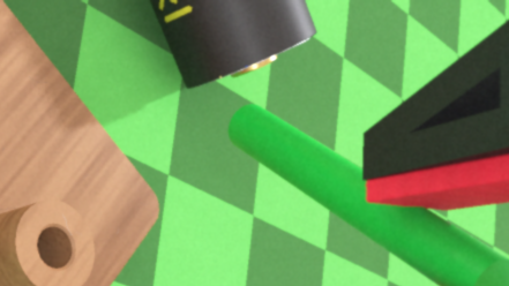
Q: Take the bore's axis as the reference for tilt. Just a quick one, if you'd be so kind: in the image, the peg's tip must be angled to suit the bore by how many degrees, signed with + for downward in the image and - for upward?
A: +30°
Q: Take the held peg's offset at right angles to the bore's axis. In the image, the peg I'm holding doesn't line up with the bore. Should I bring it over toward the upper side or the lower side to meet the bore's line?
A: lower
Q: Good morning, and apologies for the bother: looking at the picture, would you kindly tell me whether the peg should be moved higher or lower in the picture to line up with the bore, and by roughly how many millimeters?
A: Lower, by 8 mm
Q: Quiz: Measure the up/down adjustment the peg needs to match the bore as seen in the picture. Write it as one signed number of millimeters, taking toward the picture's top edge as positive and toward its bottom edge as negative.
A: -8 mm
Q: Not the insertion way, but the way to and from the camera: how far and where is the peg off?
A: 4 mm too far from the camera
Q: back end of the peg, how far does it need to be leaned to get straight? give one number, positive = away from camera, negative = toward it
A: +20°
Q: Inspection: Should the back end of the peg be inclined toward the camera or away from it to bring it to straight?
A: The back end should be inclined 20° away from the camera.
